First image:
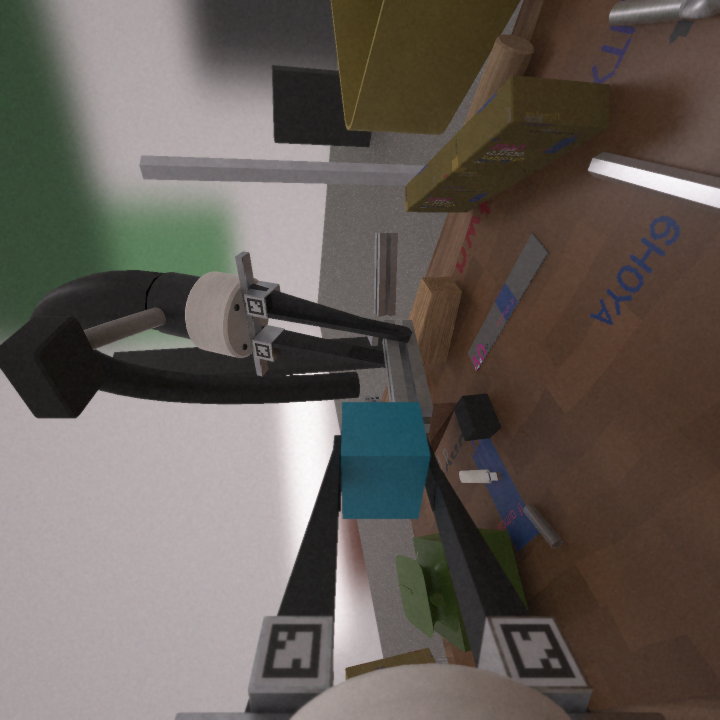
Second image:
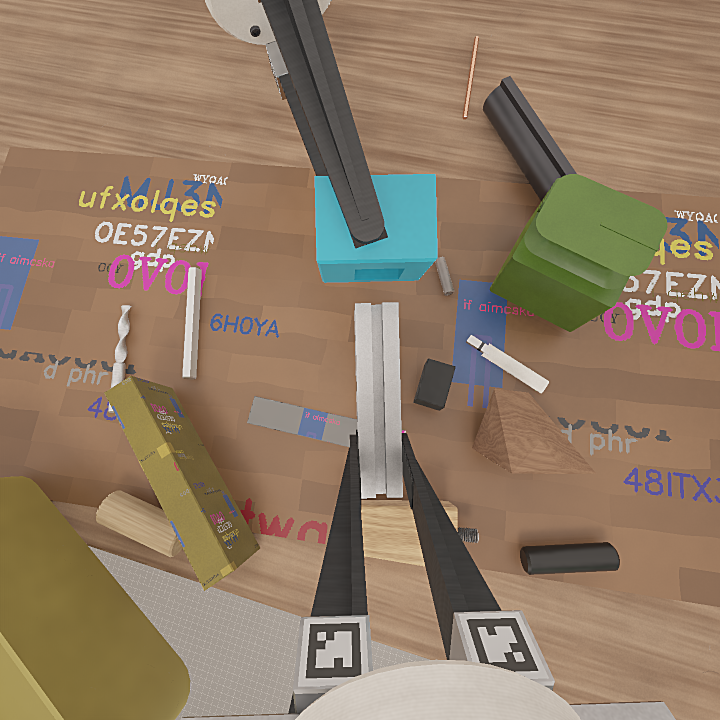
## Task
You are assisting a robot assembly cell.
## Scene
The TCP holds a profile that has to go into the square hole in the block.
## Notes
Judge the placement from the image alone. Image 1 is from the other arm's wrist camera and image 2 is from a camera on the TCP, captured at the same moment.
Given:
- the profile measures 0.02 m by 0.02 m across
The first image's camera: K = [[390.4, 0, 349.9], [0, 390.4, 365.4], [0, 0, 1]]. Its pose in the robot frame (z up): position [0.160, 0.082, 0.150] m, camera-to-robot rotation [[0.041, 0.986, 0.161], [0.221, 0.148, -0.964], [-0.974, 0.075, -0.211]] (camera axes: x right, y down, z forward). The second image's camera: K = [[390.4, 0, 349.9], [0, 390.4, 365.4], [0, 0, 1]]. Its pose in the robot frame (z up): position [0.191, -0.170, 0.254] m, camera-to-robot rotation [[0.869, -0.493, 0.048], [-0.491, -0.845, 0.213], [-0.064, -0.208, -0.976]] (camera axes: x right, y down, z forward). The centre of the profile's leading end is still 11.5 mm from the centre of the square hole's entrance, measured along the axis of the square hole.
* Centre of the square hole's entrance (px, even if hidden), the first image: (383, 436)
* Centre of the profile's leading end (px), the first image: (412, 420)
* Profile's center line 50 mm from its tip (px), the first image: (402, 364)
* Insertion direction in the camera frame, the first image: [0.00, 0.61, -0.79]
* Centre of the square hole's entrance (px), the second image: (378, 274)
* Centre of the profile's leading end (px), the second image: (375, 306)
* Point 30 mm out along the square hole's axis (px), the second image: (379, 342)
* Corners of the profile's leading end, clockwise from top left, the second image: (354, 303), (398, 302), (393, 308), (354, 309)
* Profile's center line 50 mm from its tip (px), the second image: (377, 408)
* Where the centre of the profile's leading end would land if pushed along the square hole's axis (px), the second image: (374, 282)
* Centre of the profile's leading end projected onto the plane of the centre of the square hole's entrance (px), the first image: (415, 436)
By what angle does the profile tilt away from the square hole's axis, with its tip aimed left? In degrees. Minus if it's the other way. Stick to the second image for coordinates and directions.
0
